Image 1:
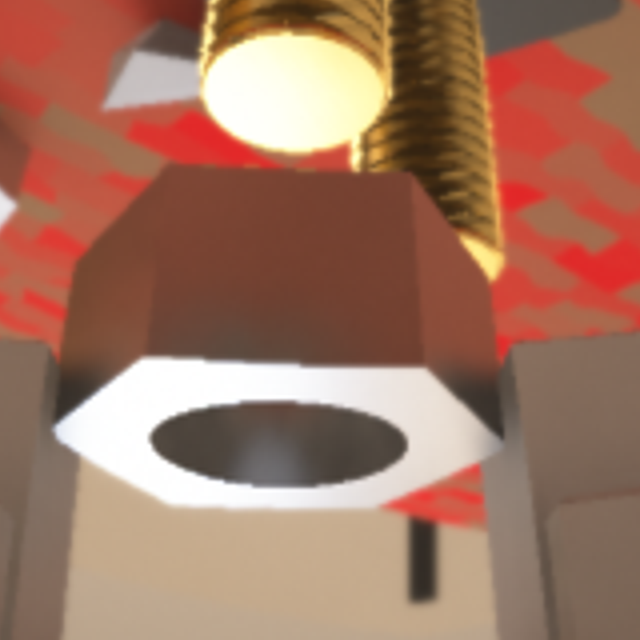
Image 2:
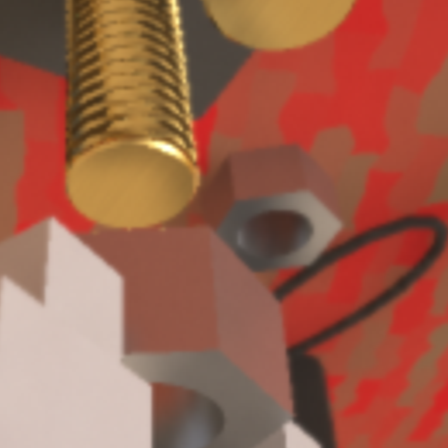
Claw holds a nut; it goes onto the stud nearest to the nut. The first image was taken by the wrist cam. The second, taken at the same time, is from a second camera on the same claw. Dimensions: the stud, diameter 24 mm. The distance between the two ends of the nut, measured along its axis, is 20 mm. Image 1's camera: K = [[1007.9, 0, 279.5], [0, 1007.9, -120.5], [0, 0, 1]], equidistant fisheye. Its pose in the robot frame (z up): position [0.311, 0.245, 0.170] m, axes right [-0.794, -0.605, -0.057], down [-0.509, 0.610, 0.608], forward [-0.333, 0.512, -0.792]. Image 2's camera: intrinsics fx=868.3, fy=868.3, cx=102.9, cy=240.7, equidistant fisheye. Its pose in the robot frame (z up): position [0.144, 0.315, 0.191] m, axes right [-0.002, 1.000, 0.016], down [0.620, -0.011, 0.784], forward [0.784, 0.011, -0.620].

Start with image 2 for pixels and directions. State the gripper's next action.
It's lined up and straight, so slide it straight on.
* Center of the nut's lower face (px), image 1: (282, 272)
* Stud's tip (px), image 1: (293, 96)
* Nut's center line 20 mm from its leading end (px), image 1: (277, 445)
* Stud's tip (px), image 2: (131, 188)
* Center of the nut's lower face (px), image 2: (137, 308)
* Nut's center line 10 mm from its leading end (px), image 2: (138, 363)
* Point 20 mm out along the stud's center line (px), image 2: (136, 282)
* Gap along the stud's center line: 2.50 cm
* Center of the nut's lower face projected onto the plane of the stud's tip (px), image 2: (131, 188)
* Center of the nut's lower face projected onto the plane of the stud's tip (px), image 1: (294, 96)
